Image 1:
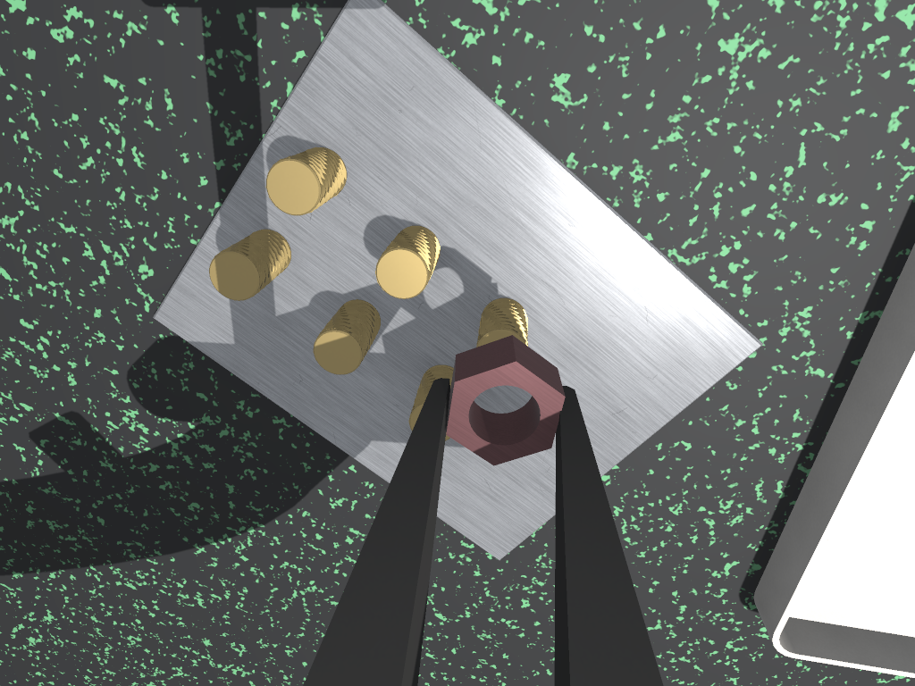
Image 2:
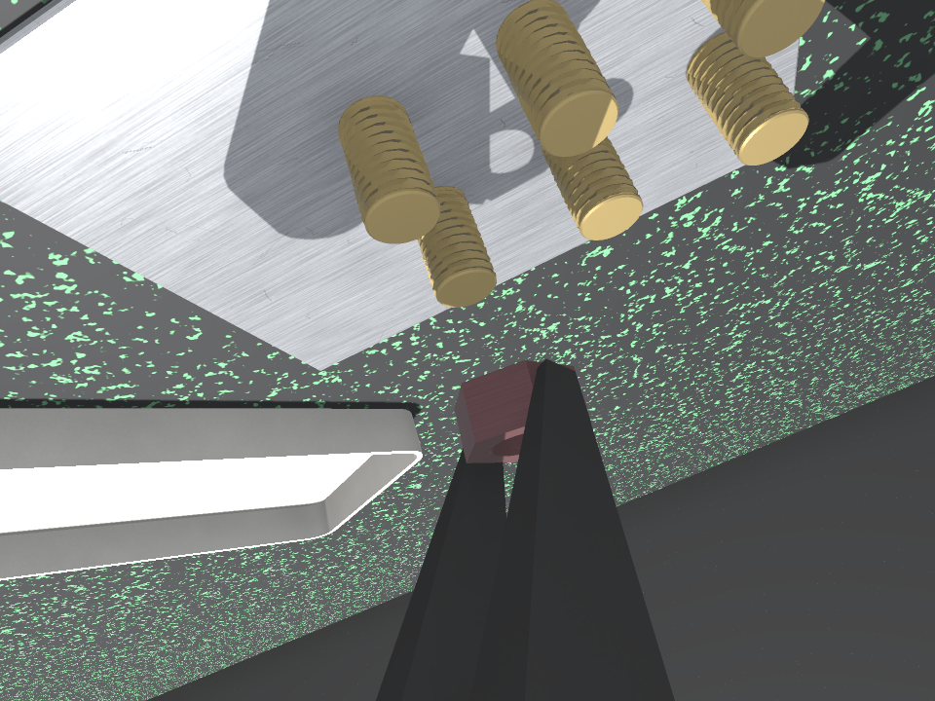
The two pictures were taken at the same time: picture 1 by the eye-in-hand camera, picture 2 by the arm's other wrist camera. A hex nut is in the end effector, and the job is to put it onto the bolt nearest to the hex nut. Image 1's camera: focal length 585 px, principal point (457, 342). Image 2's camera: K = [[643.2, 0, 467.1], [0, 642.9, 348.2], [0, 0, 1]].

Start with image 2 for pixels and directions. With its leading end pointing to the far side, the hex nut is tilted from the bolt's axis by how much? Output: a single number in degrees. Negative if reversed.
-2
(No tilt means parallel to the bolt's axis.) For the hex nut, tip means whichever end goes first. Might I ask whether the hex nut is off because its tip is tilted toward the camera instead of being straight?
Yes
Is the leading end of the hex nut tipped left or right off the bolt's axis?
right
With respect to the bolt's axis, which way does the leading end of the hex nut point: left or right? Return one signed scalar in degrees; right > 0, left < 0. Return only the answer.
5
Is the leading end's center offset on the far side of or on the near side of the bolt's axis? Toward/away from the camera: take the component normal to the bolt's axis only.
far side
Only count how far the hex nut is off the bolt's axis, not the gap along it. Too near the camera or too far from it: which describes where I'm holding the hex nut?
Too far from it.
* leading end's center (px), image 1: (501, 385)
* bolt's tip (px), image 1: (501, 353)
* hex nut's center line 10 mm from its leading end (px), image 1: (503, 407)
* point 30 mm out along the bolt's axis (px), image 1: (497, 405)
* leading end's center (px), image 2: (512, 386)
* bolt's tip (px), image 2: (467, 290)
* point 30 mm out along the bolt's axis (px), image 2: (505, 399)
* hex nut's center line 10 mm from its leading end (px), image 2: (523, 428)
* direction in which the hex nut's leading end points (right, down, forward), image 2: [-0.22, -0.89, 0.41]
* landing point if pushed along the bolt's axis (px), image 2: (478, 292)
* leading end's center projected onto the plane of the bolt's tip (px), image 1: (504, 342)
